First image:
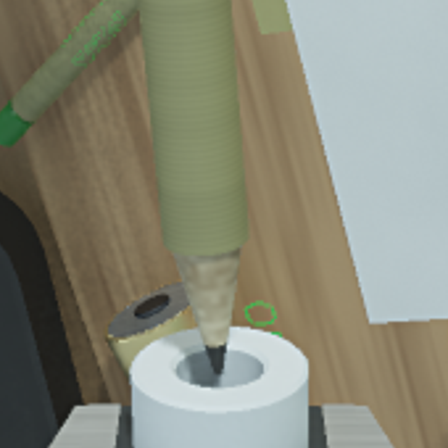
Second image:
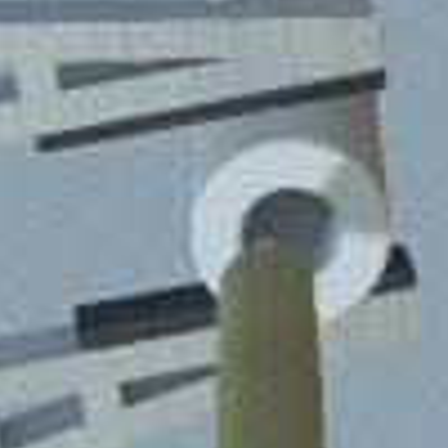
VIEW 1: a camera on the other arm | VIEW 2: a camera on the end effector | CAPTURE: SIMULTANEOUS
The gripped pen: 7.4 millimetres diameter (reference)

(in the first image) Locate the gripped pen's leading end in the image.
[218, 373]
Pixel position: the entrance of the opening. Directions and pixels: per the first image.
[219, 364]
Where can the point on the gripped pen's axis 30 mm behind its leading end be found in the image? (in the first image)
[188, 44]
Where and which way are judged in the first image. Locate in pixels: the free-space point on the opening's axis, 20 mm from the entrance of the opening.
[216, 154]
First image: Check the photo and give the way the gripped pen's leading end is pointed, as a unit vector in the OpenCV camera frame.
[0.08, 0.88, 0.47]
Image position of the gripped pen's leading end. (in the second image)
[266, 240]
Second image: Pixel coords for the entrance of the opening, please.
[291, 237]
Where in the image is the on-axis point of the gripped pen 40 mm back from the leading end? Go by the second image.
[269, 414]
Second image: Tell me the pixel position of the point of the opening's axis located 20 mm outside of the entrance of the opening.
[296, 333]
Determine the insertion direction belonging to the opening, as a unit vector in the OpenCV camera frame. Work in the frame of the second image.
[0.00, -0.47, 0.88]
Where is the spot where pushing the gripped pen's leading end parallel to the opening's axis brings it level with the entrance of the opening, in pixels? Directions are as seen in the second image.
[266, 239]
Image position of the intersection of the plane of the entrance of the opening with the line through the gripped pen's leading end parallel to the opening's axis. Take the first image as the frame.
[218, 375]
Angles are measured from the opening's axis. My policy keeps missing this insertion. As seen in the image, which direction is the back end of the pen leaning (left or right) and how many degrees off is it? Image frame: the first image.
Left, 4 degrees
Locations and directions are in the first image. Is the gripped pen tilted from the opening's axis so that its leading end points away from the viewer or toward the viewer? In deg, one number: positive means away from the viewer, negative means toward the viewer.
0
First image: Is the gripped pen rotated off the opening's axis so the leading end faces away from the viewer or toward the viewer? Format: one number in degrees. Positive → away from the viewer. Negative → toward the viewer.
0
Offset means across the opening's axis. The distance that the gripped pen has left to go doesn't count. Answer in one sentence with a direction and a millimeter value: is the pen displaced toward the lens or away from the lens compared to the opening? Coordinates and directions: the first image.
It is displaced 2.0 mm toward the lens.
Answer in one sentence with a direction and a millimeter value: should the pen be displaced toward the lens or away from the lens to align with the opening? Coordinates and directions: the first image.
It should be displaced 2.0 mm away from the lens.
